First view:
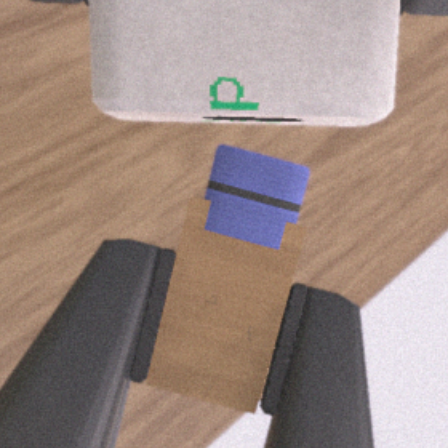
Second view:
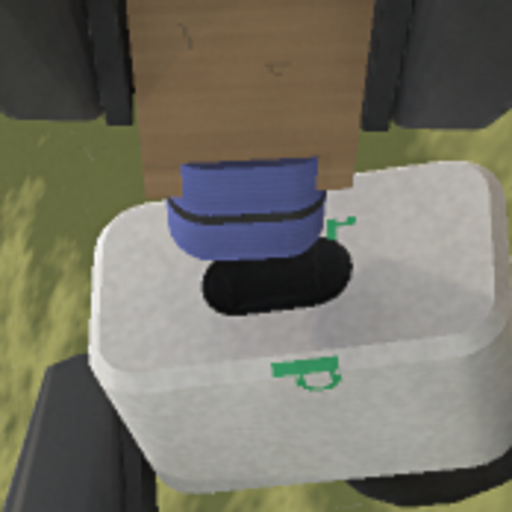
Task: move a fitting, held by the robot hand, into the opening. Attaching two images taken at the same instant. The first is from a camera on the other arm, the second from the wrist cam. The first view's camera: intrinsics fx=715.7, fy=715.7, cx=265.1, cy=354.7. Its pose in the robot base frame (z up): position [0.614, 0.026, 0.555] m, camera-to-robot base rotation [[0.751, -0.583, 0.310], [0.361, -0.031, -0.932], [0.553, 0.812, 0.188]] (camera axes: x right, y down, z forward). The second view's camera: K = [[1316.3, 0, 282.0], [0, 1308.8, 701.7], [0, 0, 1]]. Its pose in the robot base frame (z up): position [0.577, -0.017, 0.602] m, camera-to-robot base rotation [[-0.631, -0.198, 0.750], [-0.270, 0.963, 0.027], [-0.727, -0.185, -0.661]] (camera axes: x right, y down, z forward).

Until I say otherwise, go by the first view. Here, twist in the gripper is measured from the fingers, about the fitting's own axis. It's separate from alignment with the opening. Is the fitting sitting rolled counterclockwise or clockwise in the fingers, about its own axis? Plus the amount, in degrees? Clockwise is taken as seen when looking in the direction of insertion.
5° counterclockwise
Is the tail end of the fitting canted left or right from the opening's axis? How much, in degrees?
14° left
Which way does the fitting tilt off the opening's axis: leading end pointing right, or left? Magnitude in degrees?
14° right
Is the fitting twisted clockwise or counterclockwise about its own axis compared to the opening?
Counterclockwise
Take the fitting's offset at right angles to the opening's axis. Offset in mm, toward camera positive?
-2 mm
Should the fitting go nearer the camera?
Yes
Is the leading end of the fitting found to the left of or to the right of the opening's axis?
Right
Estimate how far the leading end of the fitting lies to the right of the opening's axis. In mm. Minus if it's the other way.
+1
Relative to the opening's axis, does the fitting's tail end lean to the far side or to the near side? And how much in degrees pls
1° to the near side
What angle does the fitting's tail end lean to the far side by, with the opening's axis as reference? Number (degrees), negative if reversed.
-1
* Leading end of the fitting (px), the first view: (264, 156)
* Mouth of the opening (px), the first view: (253, 119)
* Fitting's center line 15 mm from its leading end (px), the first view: (229, 292)
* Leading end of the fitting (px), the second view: (246, 226)
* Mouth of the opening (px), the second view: (276, 276)
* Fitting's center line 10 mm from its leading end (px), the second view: (247, 117)
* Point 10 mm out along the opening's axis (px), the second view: (241, 176)
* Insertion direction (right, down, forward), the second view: [0.21, 0.31, 0.93]
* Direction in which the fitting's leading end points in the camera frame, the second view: [-0.03, 0.30, 0.95]
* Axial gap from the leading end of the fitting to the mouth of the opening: 4 mm
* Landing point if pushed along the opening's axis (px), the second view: (258, 260)
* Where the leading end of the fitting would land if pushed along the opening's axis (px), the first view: (265, 120)
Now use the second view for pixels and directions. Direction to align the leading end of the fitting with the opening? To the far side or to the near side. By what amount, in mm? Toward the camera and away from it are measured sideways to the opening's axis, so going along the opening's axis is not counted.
2 mm to the near side
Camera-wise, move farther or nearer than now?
Nearer
